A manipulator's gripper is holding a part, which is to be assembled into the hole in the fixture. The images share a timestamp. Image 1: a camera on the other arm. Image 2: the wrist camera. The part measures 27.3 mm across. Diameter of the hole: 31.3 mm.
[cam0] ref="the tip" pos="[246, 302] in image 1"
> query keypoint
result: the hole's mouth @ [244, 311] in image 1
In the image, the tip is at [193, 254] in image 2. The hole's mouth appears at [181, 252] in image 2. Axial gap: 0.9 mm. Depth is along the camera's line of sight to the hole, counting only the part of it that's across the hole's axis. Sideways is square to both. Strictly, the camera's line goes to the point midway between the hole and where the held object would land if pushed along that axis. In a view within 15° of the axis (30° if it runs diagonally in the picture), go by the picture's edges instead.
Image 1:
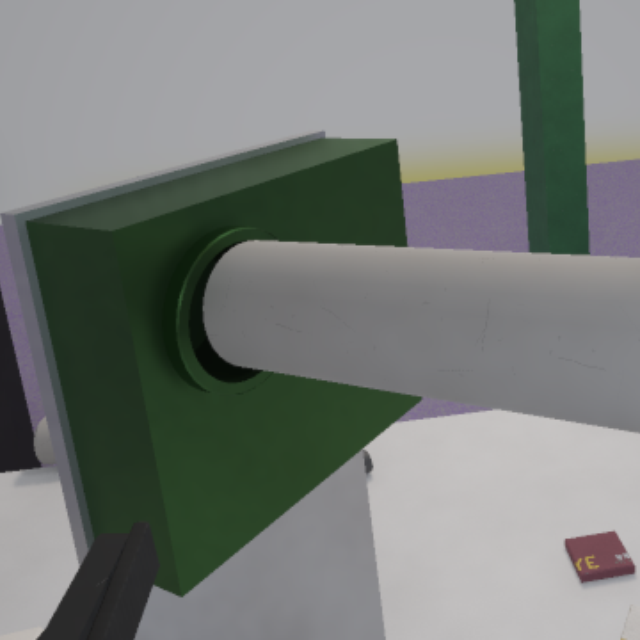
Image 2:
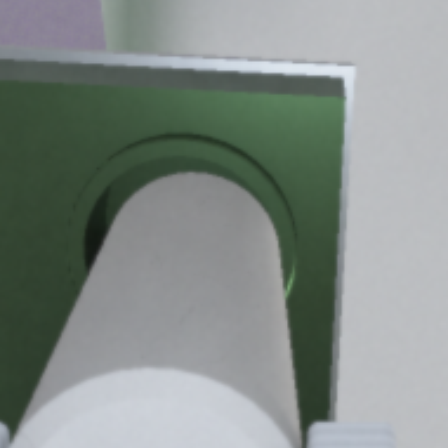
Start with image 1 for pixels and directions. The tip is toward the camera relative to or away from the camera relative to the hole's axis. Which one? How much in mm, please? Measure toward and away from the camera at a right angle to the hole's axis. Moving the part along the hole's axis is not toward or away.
Toward, 1 mm
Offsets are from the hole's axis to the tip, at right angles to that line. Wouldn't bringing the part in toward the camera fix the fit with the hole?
No
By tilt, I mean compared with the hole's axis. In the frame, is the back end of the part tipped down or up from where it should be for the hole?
up
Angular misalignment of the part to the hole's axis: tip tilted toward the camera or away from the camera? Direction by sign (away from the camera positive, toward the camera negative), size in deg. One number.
3
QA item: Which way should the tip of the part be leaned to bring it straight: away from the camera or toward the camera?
The tip should be leaned 3° toward the camera.
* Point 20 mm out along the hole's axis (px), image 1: [315, 323]
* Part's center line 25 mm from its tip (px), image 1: [333, 311]
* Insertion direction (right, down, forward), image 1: [-0.85, -0.06, 0.52]
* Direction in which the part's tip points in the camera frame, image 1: [-0.83, -0.01, 0.55]
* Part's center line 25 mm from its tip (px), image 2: [187, 293]
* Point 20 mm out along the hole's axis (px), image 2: [167, 285]
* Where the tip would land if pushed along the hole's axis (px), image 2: [194, 253]
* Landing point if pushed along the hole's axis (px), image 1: [243, 302]
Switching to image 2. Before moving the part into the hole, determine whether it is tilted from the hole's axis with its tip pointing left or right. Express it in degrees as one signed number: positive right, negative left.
-2
